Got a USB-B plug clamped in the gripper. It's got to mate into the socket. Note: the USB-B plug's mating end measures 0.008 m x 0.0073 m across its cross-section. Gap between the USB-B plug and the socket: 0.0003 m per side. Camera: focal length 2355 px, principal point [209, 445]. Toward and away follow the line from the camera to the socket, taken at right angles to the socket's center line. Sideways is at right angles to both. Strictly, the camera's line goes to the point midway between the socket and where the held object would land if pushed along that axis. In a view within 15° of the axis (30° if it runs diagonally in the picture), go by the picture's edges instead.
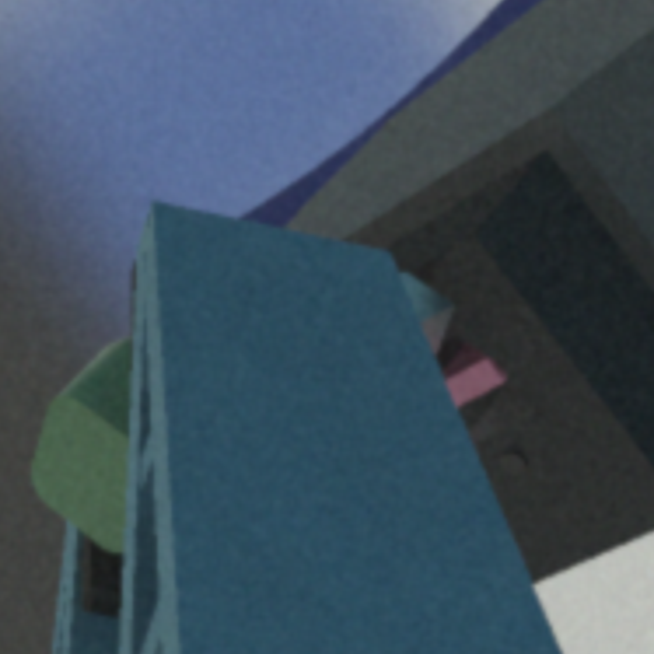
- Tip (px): [400, 322]
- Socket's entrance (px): [460, 392]
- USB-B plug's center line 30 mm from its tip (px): [136, 452]
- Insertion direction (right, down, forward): [0.48, -0.53, 0.69]
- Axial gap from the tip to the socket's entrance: 2.2 mm
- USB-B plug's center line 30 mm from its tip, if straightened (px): [201, 555]
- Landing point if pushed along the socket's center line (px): [413, 308]
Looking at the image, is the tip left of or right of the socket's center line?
Left
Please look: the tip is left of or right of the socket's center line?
Left
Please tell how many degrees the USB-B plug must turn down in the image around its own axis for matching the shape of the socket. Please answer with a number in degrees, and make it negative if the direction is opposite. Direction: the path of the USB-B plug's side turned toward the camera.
33
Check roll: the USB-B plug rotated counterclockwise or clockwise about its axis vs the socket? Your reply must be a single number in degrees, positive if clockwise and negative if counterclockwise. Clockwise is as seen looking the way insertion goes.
-33
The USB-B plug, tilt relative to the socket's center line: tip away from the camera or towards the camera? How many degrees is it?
Away, 5°
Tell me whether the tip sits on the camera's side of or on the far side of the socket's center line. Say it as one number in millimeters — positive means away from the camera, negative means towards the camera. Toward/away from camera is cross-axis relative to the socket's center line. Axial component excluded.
-3.4
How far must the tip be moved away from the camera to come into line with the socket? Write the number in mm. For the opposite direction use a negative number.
3.4
